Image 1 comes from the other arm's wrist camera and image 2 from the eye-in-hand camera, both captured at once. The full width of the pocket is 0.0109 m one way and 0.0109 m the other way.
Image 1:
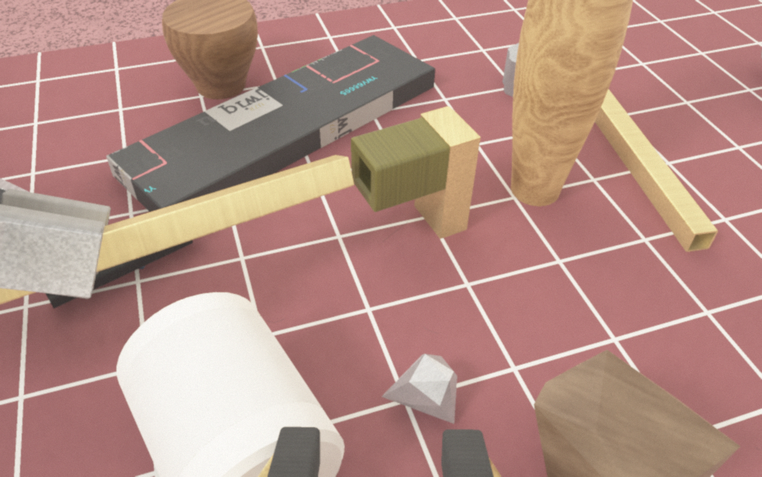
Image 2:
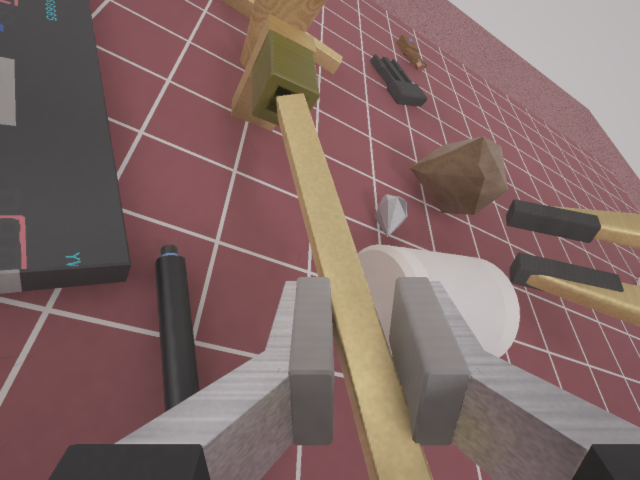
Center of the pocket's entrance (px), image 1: (362, 175)
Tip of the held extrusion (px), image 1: (344, 170)
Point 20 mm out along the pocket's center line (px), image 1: (309, 191)
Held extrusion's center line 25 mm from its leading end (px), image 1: (277, 191)
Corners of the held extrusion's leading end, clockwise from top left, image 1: (334, 154), (348, 157), (354, 185), (340, 182)
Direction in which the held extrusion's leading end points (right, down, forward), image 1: [0.84, -0.32, 0.44]
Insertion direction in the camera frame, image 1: [0.89, -0.31, 0.32]
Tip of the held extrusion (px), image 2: (290, 107)
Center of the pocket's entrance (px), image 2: (285, 105)
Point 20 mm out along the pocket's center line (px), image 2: (287, 141)
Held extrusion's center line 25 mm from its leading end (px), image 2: (304, 154)
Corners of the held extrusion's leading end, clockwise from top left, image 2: (275, 96), (304, 93), (304, 117), (278, 120)
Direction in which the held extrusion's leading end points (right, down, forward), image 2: [-0.22, -0.80, 0.55]
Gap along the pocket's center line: 6.8 mm
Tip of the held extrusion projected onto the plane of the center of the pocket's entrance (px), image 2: (289, 95)
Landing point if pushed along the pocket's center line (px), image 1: (362, 164)

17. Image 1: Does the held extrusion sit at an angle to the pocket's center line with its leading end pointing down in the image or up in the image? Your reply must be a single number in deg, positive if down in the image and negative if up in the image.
-1

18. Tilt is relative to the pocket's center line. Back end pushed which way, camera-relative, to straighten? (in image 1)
Away from the camera.

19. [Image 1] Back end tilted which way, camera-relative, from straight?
Toward the camera.

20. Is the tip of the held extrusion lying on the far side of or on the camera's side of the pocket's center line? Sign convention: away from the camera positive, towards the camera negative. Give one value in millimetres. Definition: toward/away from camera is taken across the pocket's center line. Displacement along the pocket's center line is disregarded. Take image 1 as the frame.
-2.7

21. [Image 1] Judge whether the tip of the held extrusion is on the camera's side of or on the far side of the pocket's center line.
Camera's side

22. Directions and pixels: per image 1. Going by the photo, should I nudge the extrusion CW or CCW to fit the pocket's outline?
Nudge it 29° CW.

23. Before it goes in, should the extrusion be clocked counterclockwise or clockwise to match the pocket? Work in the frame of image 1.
clockwise
